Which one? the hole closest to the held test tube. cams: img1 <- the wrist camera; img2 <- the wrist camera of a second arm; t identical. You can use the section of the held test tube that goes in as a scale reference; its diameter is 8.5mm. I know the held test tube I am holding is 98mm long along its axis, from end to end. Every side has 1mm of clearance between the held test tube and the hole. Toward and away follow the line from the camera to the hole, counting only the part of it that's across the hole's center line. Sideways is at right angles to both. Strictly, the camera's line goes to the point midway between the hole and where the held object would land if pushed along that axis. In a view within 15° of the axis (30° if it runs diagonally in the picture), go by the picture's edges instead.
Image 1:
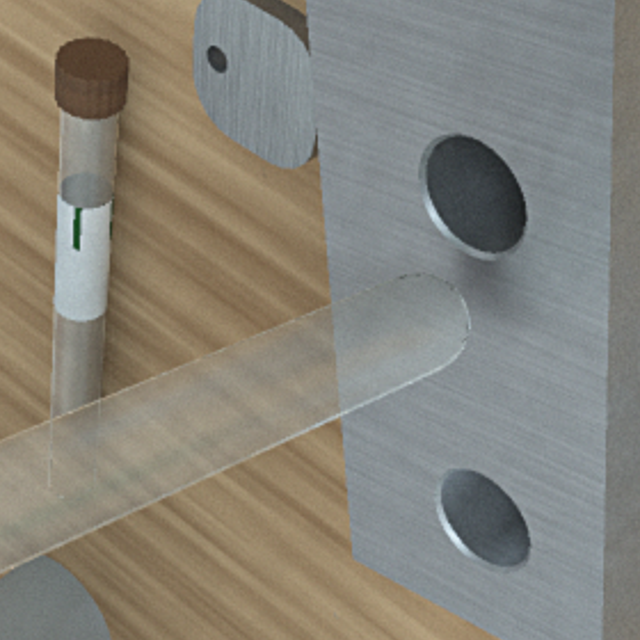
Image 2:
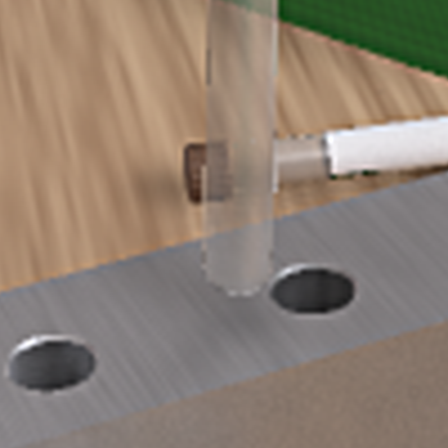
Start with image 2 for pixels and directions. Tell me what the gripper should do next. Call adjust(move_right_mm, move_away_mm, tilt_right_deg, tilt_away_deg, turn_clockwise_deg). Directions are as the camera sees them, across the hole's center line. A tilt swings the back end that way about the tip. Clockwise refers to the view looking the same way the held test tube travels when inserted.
adjust(9.3, 3.4, -3, -9, 0)
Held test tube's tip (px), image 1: (454, 307)
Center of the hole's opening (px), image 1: (471, 197)
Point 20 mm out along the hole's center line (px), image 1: (305, 308)
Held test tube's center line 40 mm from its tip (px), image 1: (47, 485)
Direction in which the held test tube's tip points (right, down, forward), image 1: [0.73, -0.31, 0.61]
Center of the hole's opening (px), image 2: (313, 288)
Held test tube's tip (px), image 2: (238, 292)
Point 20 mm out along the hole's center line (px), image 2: (309, 148)
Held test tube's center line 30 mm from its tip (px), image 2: (241, 60)
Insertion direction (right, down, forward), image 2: [0.04, 0.92, 0.39]
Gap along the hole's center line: 0.0021 m
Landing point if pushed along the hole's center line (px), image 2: (238, 306)
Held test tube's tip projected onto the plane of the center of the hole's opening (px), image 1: (469, 296)
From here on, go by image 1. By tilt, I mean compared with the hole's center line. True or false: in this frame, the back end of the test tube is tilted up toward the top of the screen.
True
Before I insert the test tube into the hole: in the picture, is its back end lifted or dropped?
Lifted
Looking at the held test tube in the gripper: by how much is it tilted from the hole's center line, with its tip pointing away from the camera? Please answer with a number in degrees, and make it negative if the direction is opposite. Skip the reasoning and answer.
-1
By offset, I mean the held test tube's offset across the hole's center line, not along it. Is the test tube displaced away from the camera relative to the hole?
Yes
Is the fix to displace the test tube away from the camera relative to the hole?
No
